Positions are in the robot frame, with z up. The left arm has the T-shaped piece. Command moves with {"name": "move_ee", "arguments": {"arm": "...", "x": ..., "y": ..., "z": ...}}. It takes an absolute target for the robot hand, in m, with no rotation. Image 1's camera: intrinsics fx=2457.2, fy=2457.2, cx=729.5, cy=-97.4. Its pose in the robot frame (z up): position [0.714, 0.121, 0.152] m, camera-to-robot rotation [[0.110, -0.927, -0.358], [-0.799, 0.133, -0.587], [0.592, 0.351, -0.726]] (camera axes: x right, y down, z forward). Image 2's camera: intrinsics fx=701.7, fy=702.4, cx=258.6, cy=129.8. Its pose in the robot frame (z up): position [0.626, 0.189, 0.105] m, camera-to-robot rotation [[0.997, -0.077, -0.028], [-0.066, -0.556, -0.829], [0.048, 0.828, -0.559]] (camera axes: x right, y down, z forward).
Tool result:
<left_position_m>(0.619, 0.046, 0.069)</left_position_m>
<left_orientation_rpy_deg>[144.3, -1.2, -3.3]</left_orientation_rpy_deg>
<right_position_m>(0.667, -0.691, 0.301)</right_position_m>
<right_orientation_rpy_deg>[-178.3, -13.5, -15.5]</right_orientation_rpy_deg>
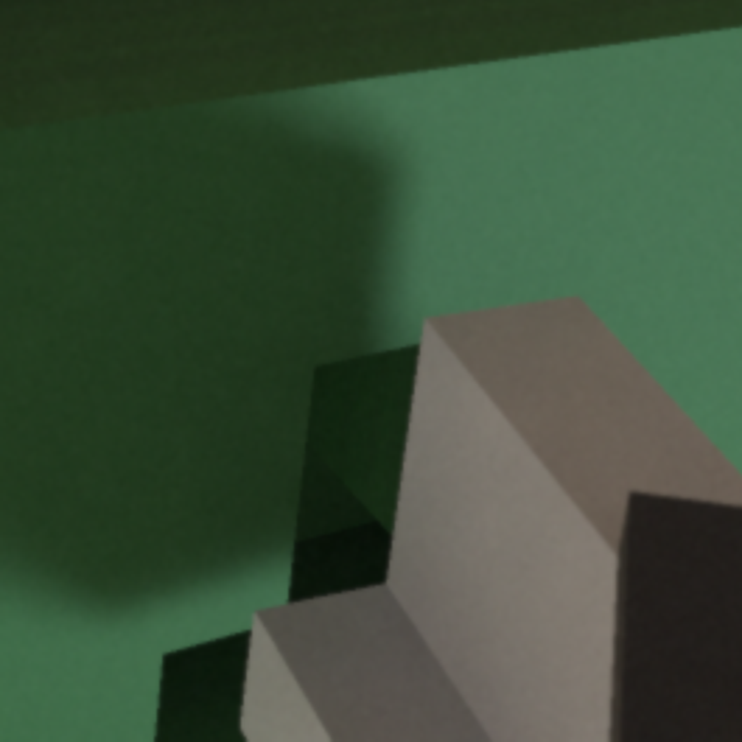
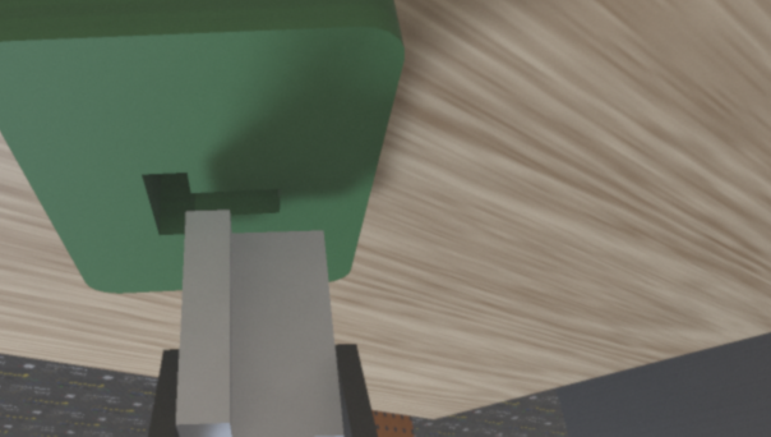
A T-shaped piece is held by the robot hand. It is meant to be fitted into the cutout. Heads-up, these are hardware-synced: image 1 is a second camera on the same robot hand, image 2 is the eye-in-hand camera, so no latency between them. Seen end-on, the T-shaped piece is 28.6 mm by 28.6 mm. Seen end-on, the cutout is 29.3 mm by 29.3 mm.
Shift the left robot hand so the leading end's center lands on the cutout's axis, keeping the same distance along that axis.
{"name": "move_ee", "arguments": {"arm": "left", "x": 0.610, "y": 0.048, "z": 0.069}}

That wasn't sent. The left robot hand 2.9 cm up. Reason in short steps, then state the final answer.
Now at (0.619, 0.046, 0.069)
Move by (0.000, 0.000, 0.029)
x: 0.619 + 0.000 = 0.619
y: 0.046 + 0.000 = 0.046
z: 0.069 + 0.029 = 0.098
Answer: {"name": "move_ee", "arguments": {"arm": "left", "x": 0.619, "y": 0.046, "z": 0.098}}
